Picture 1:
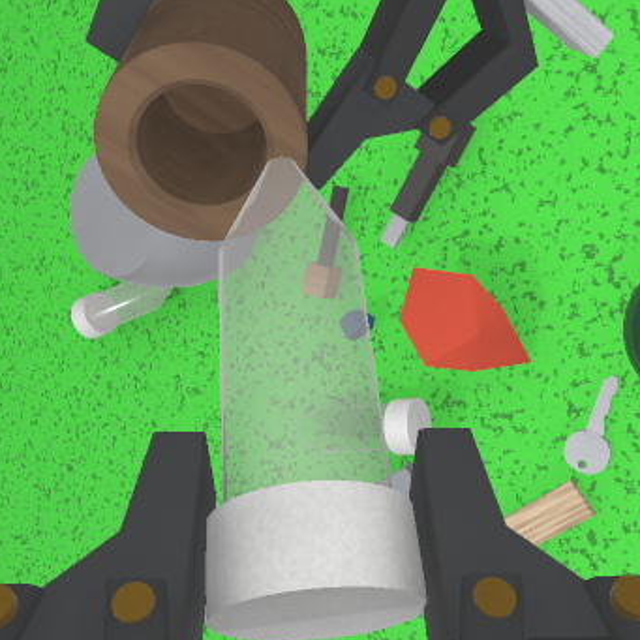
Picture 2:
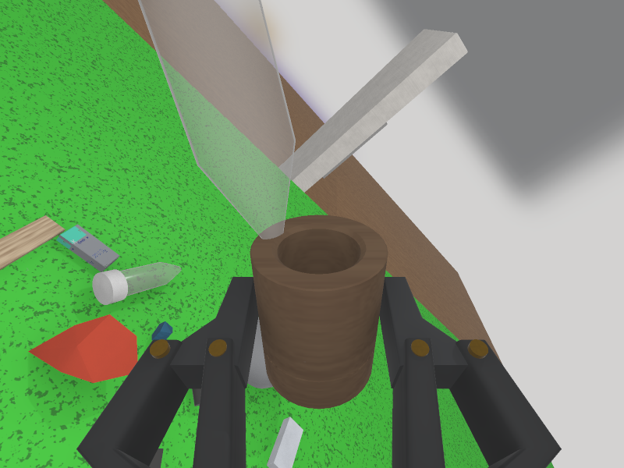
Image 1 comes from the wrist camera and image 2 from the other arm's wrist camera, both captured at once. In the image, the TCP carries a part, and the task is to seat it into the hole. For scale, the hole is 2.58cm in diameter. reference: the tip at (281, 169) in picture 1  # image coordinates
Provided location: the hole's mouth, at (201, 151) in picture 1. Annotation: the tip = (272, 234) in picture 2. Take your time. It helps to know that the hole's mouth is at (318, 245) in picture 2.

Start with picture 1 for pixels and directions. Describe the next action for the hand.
Swing the part's rear end 7 deg left and 16 deg to the near side, pivoting on its tip. Shift the part 15.4 mm left and 4.2 mm to the far side. Then guide it straight in.
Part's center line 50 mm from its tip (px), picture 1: (300, 406)
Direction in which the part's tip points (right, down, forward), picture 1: [-0.08, -0.85, 0.53]
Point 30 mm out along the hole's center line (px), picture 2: (318, 147)
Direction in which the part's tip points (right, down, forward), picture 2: [0.23, 0.91, 0.33]
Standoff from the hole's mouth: 9.8 mm
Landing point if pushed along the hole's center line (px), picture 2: (275, 265)
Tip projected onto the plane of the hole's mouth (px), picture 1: (282, 145)
